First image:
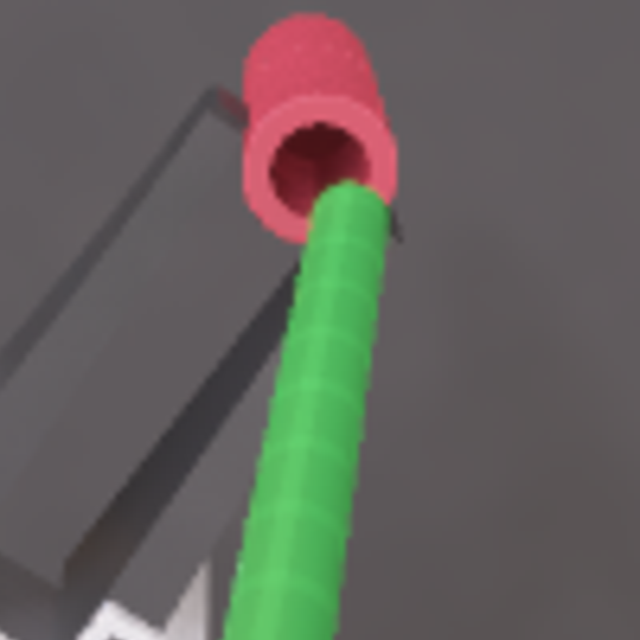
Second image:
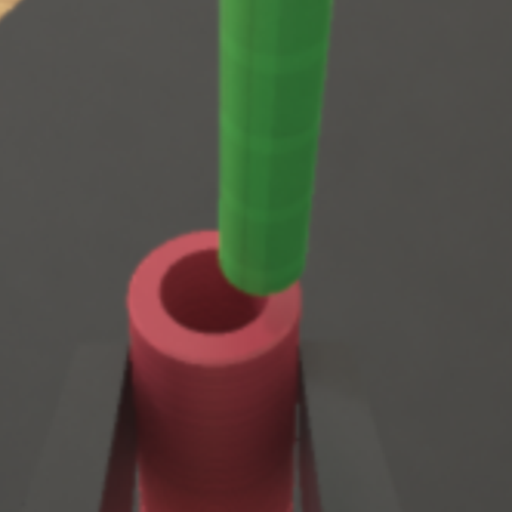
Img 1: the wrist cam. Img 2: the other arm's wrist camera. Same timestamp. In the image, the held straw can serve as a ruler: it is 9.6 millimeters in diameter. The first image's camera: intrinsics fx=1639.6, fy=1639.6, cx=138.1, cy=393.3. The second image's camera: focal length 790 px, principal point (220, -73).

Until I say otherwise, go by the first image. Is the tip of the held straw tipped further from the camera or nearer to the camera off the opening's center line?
Nearer

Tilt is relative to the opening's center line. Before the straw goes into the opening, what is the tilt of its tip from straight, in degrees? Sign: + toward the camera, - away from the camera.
+10°

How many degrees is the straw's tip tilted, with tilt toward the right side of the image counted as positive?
9°

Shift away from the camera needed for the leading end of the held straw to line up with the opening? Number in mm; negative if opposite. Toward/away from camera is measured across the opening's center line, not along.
-4.7

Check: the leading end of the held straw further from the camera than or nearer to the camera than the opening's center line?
Further

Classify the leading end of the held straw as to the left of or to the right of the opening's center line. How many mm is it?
Right, 2.9 mm
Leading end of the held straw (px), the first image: (350, 217)
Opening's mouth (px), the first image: (319, 172)
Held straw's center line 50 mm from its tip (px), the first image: (309, 458)
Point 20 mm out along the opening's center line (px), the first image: (326, 219)
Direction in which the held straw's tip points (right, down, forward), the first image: [0.19, -0.57, 0.80]
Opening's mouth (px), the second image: (214, 288)
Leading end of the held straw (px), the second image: (262, 255)
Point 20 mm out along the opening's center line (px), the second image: (213, 142)
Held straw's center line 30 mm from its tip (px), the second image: (273, 56)
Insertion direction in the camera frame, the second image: [0.01, 0.94, 0.34]
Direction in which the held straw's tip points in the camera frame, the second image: [0.00, 0.83, 0.56]
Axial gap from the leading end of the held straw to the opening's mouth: 6.1 mm
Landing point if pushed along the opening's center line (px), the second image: (261, 297)
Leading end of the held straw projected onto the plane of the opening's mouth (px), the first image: (348, 203)

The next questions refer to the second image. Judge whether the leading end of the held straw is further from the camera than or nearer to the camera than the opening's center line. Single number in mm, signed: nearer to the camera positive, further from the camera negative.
1.2

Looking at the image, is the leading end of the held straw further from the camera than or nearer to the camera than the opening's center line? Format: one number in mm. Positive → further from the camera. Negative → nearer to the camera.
-1.2
